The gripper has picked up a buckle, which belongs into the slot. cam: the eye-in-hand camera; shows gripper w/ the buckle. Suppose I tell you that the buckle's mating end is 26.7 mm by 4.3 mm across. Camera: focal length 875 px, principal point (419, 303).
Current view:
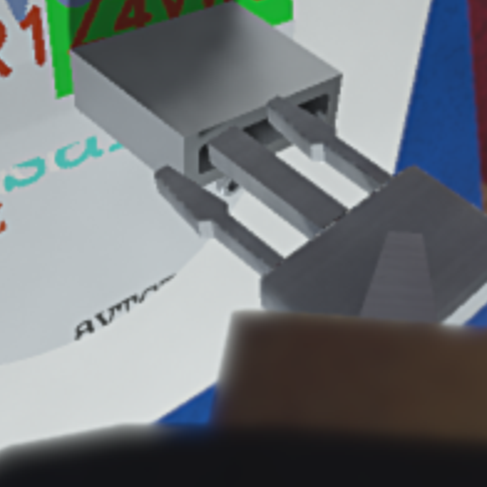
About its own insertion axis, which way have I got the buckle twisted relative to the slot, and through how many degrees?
Counterclockwise, through 11.3 degrees.
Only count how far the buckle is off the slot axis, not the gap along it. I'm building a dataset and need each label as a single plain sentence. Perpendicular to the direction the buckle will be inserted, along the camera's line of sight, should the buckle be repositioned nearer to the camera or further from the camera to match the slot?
It should be repositioned further from the camera.
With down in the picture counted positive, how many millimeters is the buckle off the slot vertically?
5.7 mm
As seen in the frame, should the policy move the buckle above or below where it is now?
Above
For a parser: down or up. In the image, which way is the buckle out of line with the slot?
down
